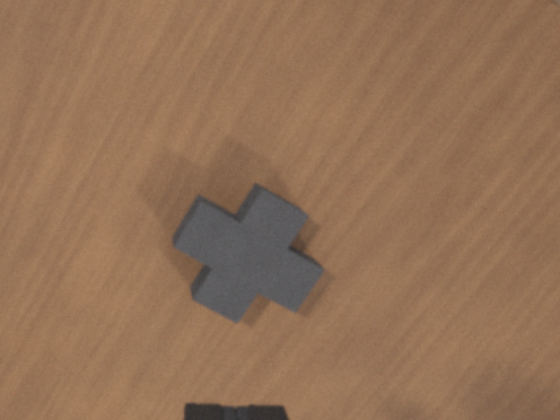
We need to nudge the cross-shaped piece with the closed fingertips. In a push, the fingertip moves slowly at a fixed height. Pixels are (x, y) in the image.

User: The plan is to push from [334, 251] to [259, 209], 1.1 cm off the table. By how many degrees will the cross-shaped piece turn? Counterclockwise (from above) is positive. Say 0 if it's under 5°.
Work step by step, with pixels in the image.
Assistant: In the image, it goes mostly left.
The center of mass is at [246, 253].
The push's line passes above the center of mass.
Pushing left, above the center of mass, turns it counterclockwise.
Answer: 35
